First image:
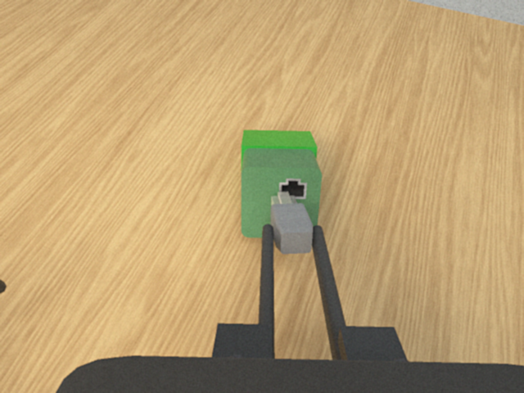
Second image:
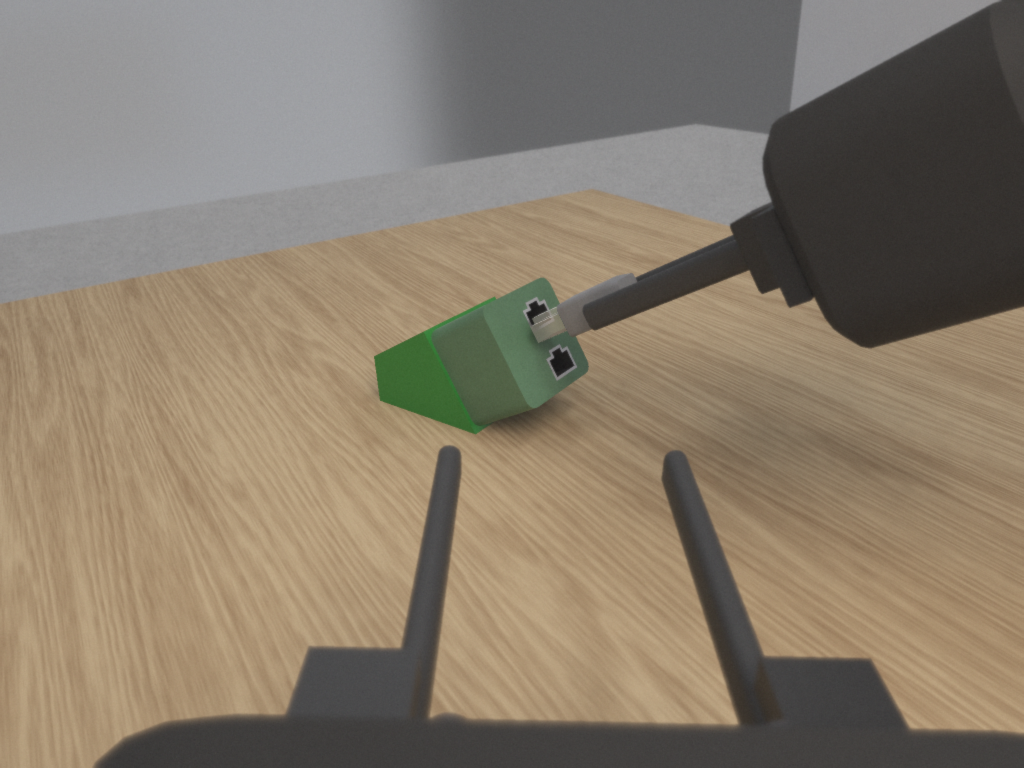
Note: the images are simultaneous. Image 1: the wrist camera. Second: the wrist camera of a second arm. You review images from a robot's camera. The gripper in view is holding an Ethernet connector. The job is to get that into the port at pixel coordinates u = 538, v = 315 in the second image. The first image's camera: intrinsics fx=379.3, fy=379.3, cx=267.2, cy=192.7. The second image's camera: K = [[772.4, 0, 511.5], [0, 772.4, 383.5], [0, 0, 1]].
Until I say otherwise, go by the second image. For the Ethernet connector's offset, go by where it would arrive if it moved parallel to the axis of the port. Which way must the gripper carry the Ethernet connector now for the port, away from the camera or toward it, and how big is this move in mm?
Away from the camera, 4.8 mm.

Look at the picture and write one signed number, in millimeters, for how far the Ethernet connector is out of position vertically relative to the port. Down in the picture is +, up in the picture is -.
+5.3 mm

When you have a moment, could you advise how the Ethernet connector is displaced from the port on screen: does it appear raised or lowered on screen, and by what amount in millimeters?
Lowered, 5.3 mm

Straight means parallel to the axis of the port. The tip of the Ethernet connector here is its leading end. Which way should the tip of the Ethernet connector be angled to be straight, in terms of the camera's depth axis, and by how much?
Away from the camera, 5°
